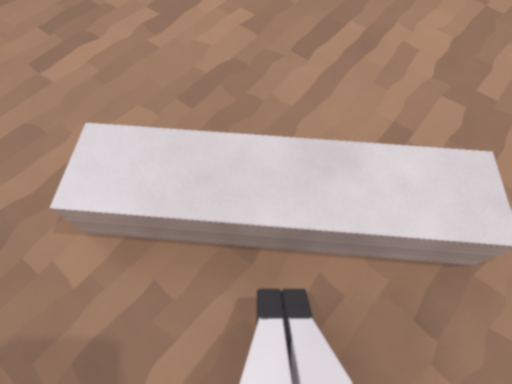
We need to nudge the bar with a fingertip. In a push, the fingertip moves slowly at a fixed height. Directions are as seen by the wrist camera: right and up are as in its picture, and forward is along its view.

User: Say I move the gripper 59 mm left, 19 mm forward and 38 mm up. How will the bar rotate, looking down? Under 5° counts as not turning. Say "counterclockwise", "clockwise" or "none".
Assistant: clockwise
